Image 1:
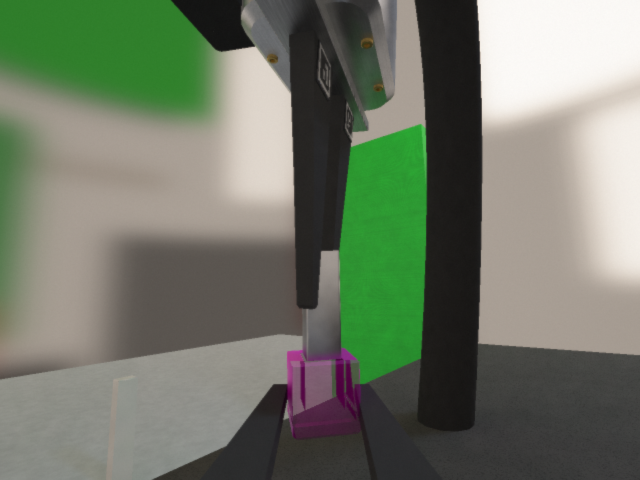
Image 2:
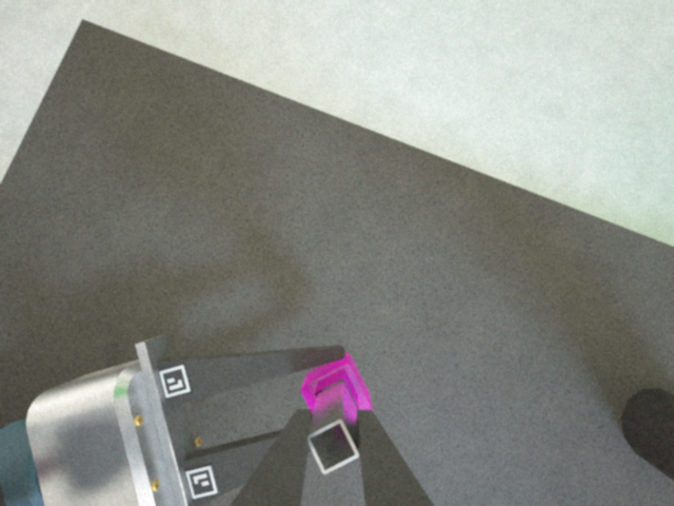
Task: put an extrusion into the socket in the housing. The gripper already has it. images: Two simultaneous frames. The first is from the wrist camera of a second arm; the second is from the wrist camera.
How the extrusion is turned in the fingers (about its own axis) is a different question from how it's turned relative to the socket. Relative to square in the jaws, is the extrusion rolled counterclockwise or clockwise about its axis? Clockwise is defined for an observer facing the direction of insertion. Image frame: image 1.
Counterclockwise

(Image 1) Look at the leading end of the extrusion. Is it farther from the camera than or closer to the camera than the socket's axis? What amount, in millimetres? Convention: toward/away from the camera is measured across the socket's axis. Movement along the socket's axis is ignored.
0.1 mm farther
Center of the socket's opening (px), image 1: (320, 356)
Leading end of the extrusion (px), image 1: (321, 355)
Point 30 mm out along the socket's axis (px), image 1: (319, 287)
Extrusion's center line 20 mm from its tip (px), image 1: (320, 309)
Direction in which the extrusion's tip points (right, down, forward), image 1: [0.02, 1.00, -0.09]
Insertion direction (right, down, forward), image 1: [0.02, 0.99, -0.10]
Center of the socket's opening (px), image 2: (336, 401)
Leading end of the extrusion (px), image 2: (337, 401)
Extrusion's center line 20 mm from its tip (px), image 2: (335, 418)
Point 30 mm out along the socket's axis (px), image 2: (334, 427)
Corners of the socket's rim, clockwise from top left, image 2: (314, 393), (343, 378), (359, 408), (329, 423)
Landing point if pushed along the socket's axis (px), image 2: (337, 401)
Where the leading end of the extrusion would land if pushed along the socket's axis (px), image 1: (321, 356)

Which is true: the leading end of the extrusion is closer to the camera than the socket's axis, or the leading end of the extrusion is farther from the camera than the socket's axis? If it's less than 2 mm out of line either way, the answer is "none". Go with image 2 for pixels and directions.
none

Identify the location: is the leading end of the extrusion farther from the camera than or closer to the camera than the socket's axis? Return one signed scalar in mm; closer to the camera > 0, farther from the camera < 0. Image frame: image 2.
-0.2
